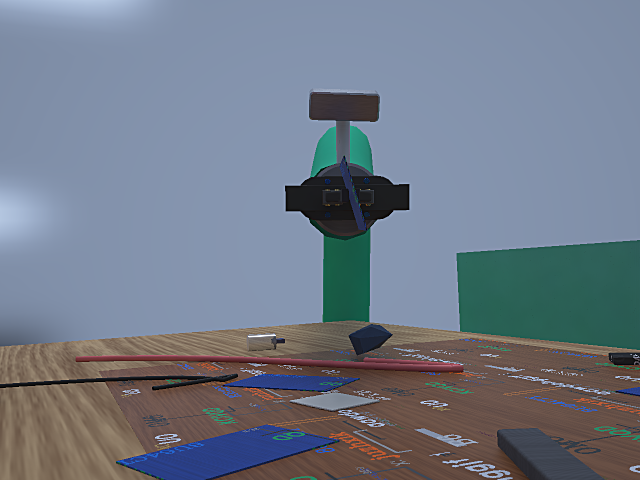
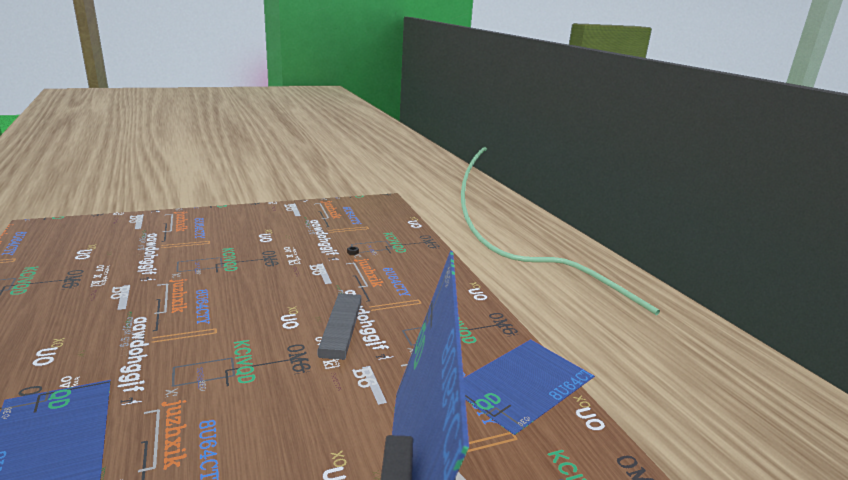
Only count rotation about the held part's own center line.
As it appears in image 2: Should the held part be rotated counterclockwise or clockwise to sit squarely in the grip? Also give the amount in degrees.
Counterclockwise, 16 degrees
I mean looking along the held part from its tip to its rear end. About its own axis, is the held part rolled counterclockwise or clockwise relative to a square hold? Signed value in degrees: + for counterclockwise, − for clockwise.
16
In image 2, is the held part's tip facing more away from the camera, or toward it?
Away
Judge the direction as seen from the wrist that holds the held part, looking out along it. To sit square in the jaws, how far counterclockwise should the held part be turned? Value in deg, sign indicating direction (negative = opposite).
16
